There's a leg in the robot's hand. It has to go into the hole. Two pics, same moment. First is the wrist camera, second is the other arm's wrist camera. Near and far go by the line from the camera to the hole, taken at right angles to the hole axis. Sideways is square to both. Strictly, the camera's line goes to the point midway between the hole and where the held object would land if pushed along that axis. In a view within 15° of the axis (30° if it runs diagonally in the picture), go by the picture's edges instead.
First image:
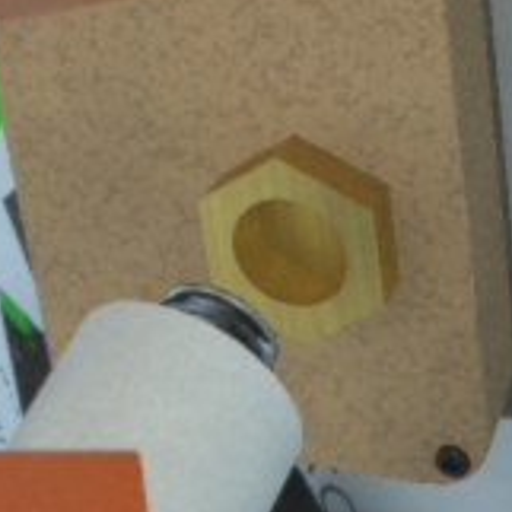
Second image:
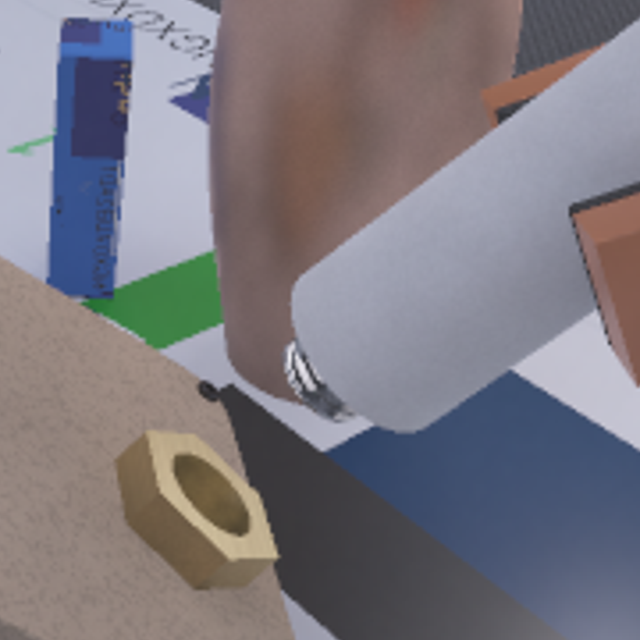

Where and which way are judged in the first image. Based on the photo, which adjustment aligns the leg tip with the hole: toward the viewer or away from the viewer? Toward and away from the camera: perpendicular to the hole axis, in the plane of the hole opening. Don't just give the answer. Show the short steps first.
The first image: tip at [221, 326], hole at [288, 253]
The second image: tip at [319, 381], hole at [211, 493]
Let g be the gap along the axis, d the offset away from the first image's camera, and s the offset to the right in the first image
s ≈ -1.7 mm
In the first image it looks 12.3 mm out along the axis: 0.57 g + 0.82 d + 0.01 s = 12.3
In the second image it looks 24.7 mm out along the axis: 0.91 g - 0.42 d + 0.01 s = 24.7
Solving: g = 25.8 mm, d = -2.9 mm
Answer: away

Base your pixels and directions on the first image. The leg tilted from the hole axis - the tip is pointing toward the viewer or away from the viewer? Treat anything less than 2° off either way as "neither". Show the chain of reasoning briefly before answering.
Tip at [221, 326]
10 mm back along its center line: [187, 387]
If it were straight, that would be at [189, 370]
The difference has a component of 17.4 px away from the viewer
At about 6.37 px/mm, that's 17.4 / 6.37 = 2.7 mm
Its tail end leans asin(2.7 / 10) = 16° that way, so its tip points toward the viewer
Answer: toward
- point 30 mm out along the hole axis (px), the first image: [208, 368]
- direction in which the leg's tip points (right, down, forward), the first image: [0.50, -0.57, 0.66]
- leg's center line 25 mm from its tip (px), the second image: [434, 298]
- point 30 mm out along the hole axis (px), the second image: [341, 376]
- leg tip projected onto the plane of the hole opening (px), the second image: [210, 480]
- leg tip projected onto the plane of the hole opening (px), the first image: [289, 231]
